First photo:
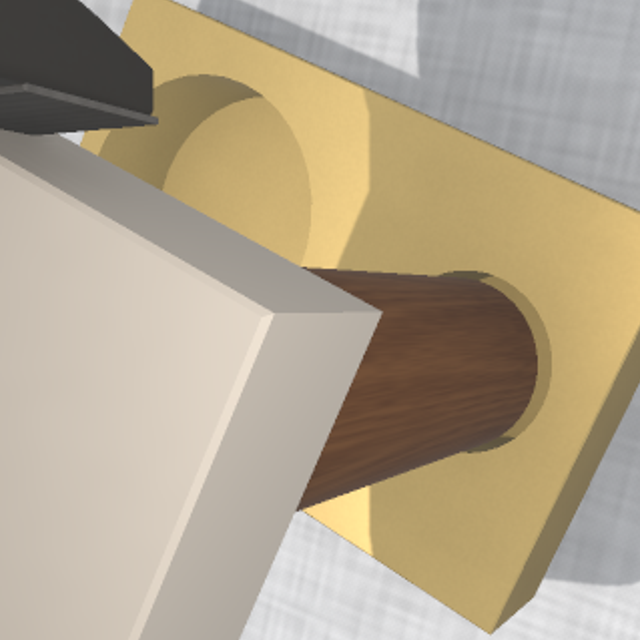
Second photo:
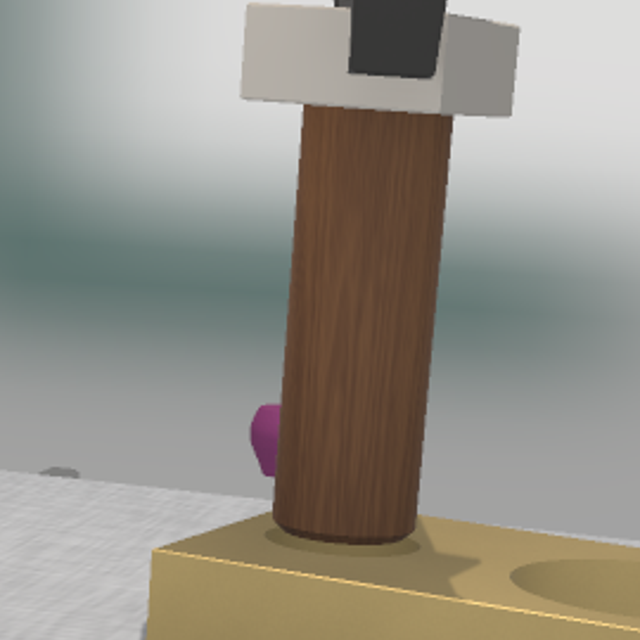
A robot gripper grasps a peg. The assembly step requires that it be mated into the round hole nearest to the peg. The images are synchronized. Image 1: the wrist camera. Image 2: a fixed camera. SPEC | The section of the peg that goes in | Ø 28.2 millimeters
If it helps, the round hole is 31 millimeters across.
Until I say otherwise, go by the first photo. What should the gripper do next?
It's lined up and straight, so push it straight in.
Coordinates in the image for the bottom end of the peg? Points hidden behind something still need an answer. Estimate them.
(460, 362)
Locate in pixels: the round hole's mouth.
(464, 361)
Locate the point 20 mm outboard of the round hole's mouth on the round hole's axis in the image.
(414, 368)
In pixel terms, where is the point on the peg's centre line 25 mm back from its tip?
(395, 371)
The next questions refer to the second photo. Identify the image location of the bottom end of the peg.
(342, 532)
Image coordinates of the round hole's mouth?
(342, 540)
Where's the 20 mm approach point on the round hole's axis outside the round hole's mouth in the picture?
(350, 439)
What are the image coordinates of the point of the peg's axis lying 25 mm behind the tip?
(353, 405)
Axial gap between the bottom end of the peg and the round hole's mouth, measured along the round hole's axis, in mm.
2 mm
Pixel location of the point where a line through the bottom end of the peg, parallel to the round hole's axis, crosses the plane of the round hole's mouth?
(342, 540)
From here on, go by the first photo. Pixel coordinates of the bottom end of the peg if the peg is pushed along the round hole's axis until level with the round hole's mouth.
(464, 361)
